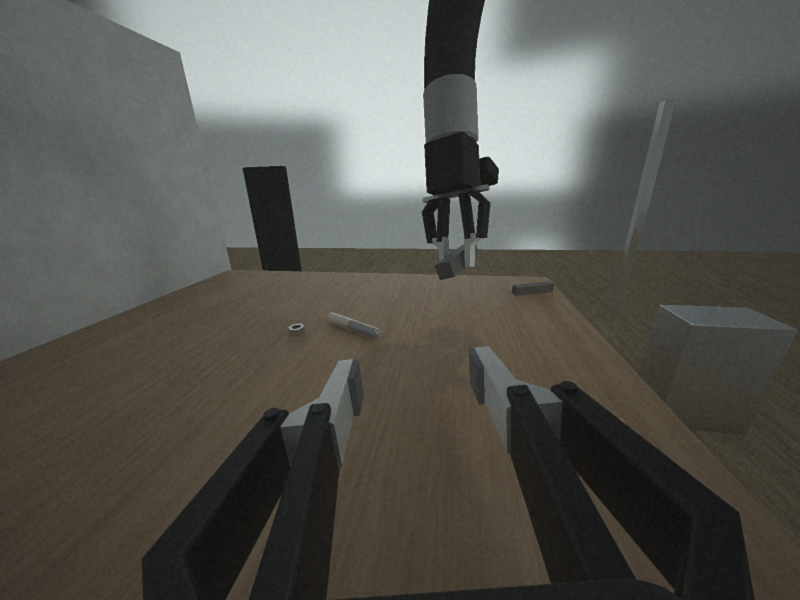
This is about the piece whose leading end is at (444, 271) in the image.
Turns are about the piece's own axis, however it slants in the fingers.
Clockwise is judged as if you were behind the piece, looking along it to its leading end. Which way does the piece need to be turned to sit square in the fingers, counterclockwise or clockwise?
counterclockwise
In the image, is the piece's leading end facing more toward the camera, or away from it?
toward
